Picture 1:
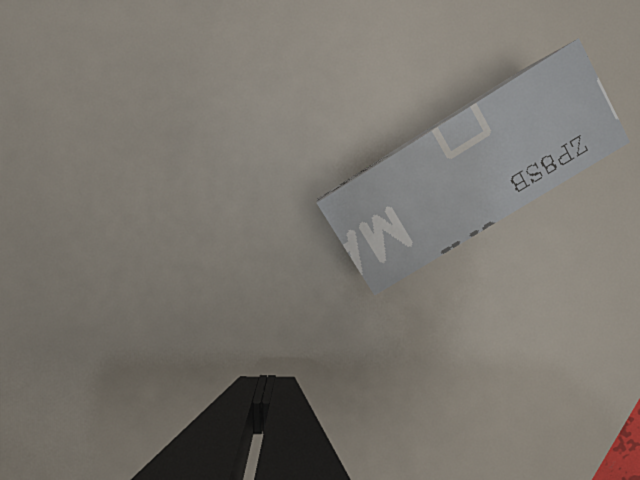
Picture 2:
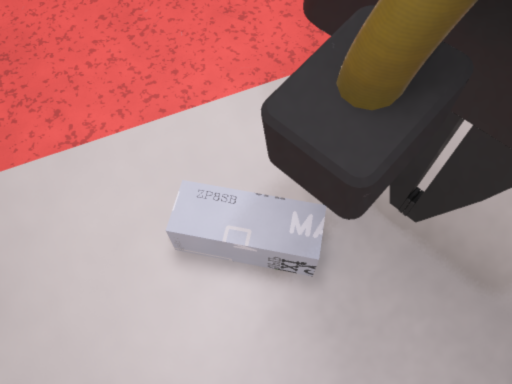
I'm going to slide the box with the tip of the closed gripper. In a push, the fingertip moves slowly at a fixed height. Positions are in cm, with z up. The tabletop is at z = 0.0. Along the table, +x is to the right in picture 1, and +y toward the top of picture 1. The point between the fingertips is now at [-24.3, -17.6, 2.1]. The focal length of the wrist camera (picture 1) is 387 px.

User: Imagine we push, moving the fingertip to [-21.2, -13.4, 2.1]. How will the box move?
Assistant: It slides along with almost no turn.

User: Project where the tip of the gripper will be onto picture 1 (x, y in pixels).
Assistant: [373, 256]

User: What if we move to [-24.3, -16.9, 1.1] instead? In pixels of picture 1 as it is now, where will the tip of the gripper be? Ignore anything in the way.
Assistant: [271, 353]
